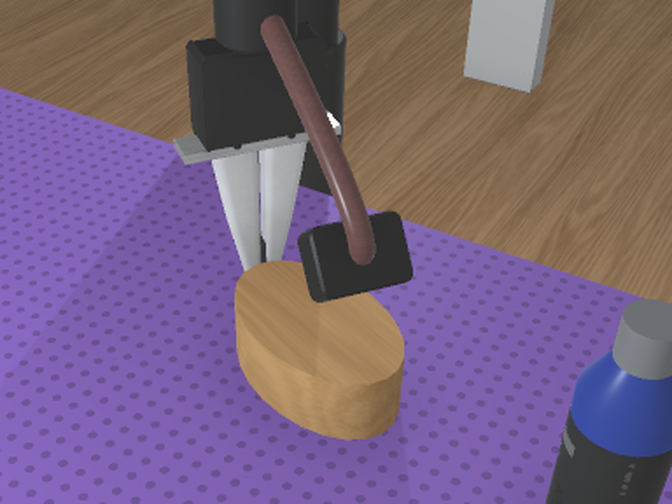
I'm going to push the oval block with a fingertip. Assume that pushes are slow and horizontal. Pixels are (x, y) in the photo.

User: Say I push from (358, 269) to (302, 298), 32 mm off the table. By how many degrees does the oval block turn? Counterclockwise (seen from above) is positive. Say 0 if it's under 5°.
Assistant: 21
